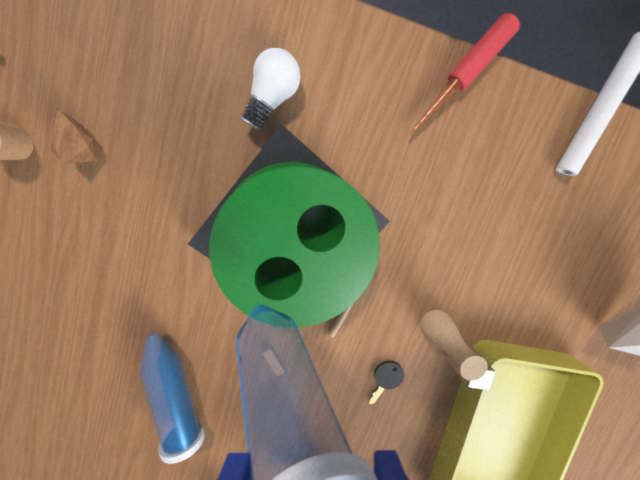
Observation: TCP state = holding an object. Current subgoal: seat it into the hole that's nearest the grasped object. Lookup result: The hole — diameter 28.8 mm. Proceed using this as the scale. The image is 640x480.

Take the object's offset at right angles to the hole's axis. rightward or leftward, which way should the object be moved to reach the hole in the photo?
rightward

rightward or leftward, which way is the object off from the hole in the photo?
leftward

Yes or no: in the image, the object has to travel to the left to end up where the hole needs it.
No

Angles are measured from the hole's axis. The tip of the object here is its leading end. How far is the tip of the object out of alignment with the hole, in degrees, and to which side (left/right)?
10 degrees, left

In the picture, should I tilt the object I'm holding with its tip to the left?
No

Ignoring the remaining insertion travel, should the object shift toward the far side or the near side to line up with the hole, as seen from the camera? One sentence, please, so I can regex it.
It should shift toward the near side.
